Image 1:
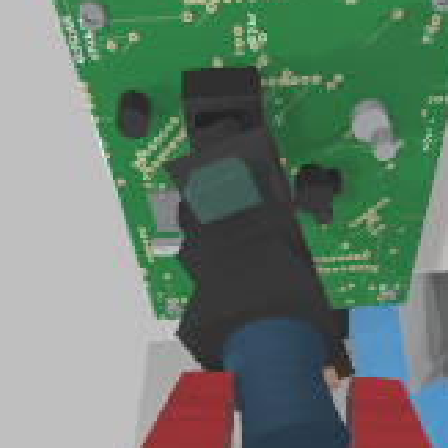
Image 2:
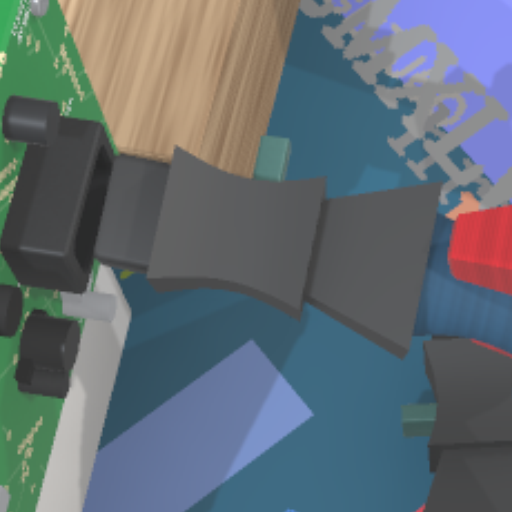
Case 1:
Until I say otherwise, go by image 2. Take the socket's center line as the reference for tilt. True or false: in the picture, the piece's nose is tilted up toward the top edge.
True

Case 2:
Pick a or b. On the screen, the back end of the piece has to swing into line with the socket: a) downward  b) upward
b

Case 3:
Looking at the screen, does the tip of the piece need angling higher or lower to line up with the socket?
Lower

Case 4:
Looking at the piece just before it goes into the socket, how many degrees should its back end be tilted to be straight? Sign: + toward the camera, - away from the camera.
+7°
